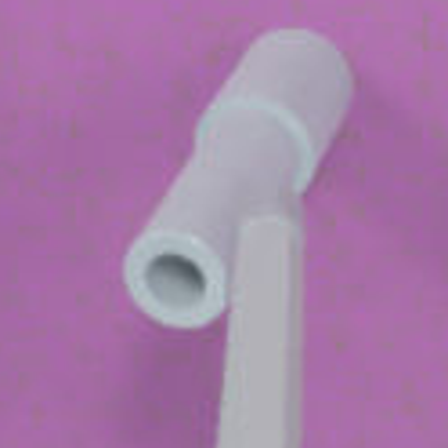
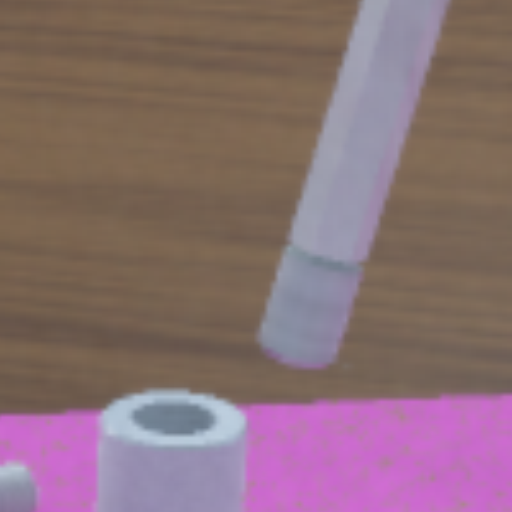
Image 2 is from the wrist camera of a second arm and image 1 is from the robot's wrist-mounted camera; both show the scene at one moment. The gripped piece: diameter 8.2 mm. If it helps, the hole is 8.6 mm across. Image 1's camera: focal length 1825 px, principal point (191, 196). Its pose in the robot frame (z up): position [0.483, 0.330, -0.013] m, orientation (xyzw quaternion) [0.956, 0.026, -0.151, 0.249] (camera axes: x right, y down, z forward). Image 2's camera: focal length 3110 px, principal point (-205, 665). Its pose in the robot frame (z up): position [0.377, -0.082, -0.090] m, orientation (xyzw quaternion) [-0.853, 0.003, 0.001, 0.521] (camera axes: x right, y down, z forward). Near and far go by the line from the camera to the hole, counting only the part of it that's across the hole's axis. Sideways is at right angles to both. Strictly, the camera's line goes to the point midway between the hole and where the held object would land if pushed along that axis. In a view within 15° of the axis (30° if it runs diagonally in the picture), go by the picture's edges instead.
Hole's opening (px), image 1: (175, 281)
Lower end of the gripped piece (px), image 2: (293, 358)
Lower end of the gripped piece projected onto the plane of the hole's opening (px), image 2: (292, 366)

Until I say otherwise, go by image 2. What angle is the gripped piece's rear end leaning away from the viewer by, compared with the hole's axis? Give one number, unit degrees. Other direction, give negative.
+7

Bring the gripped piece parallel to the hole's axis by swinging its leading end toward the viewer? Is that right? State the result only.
No
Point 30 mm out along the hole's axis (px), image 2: (190, 125)
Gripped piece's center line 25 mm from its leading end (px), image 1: (267, 299)
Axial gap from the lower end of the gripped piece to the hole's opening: 0.9 mm
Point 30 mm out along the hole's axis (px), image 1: (97, 409)
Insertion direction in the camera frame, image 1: [0.30, -0.47, 0.83]
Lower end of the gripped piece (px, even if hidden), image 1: (272, 208)
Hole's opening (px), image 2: (174, 418)

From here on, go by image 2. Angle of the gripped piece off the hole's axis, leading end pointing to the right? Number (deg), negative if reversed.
-13

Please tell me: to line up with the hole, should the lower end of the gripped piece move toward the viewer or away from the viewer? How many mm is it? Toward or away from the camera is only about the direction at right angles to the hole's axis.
Toward, 15.5 mm

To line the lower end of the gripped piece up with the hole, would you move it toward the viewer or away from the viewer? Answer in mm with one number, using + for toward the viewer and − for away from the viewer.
+15.5
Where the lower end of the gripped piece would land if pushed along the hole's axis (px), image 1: (274, 205)
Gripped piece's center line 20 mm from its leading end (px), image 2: (351, 172)

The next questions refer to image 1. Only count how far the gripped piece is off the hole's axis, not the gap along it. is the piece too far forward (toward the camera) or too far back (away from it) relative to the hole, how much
too far forward, 18.2 mm

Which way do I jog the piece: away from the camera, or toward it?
away
